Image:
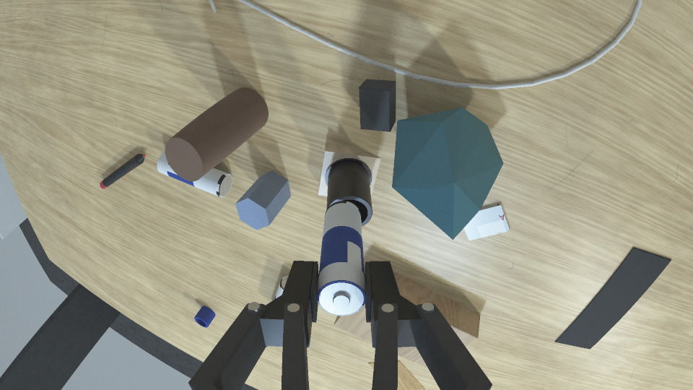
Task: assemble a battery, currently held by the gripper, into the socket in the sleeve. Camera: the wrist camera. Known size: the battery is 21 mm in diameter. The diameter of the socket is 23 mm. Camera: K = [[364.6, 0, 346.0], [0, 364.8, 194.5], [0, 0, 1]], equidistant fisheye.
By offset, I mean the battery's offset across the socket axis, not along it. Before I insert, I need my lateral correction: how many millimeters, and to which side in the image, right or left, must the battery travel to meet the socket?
4.1 mm, right
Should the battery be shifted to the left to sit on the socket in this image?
No
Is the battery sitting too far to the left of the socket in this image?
Yes
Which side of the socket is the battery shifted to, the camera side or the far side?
The camera side, 8.3 mm.
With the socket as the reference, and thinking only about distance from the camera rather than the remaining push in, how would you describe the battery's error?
Closer to the camera than the target
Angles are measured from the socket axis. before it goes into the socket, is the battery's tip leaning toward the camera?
no
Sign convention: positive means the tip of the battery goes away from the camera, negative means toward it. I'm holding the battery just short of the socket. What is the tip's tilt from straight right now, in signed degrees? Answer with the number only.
13
